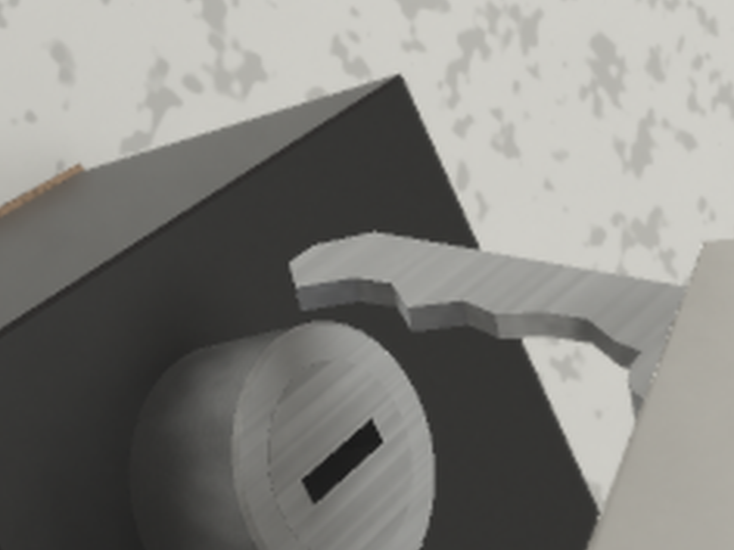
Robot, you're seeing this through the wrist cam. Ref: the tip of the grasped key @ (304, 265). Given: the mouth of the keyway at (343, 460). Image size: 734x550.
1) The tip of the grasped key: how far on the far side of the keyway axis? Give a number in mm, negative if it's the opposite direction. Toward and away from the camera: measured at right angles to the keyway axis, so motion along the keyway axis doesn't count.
-2

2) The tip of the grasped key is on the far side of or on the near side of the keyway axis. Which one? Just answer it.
near side

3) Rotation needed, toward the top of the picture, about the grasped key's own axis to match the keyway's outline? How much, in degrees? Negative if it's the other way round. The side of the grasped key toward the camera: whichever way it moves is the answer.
2

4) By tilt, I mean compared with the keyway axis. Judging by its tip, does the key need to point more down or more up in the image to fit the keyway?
down

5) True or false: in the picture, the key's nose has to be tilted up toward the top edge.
False

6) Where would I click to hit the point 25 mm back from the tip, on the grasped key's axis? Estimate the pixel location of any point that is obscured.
(600, 321)

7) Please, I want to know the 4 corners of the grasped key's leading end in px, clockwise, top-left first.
(289, 262), (313, 245), (319, 268), (295, 285)

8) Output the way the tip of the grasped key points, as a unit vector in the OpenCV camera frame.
[-0.87, -0.11, 0.47]

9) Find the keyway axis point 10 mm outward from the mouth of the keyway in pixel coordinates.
(451, 440)

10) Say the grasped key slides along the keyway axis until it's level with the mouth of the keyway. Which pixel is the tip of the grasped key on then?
(279, 272)
